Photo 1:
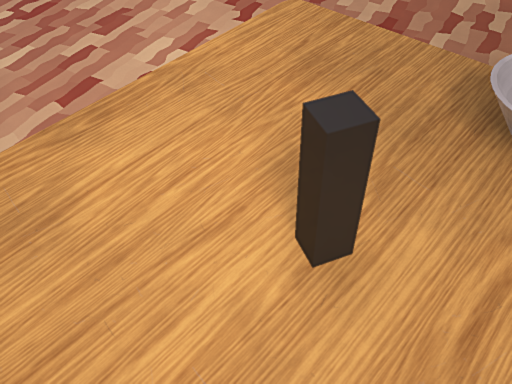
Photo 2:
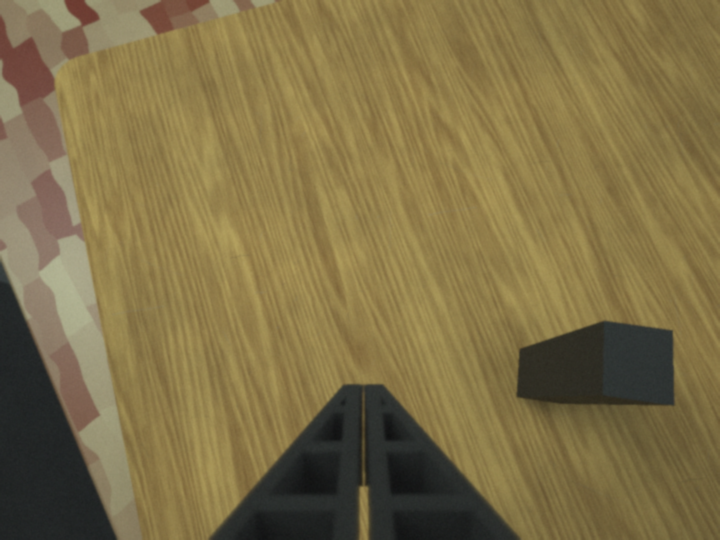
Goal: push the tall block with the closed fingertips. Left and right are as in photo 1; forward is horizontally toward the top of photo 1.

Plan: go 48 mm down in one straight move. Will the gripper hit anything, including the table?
No
